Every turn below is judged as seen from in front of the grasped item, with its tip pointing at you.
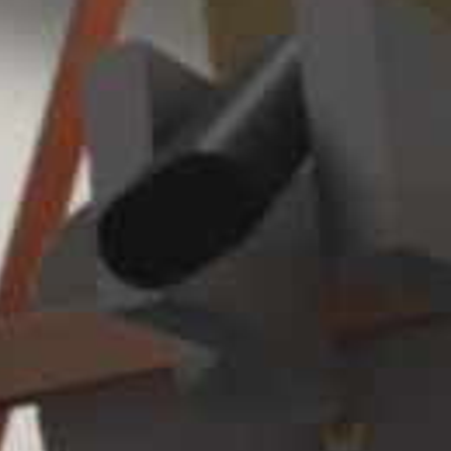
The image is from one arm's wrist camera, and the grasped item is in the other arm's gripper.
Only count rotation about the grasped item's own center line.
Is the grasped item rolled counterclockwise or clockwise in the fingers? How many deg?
17 deg counterclockwise
